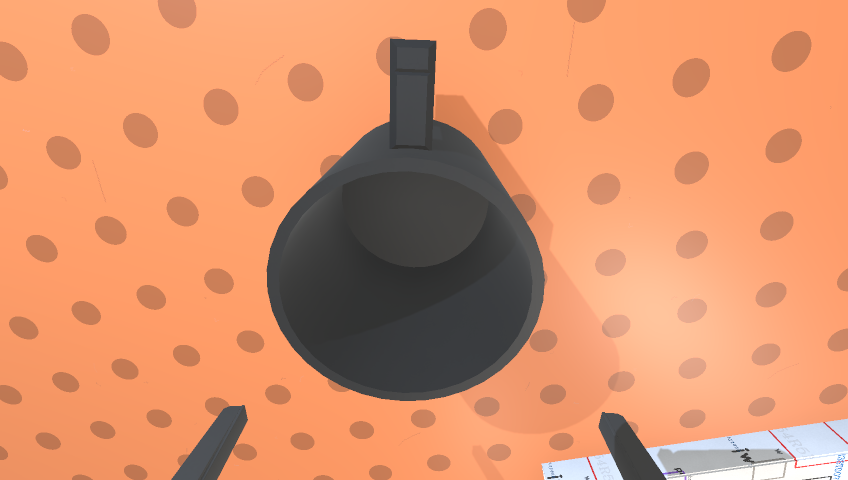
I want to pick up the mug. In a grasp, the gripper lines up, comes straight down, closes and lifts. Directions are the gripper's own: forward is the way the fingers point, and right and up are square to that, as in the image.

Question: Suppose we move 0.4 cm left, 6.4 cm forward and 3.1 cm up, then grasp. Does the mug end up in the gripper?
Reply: Yes

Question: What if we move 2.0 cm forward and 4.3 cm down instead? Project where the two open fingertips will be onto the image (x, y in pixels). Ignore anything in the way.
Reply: [289, 459] and [554, 464]

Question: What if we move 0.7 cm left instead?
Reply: [220, 411] and [573, 418]

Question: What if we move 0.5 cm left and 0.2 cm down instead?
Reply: [227, 417] and [578, 424]

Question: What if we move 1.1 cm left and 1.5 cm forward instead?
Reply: [232, 371] and [544, 377]
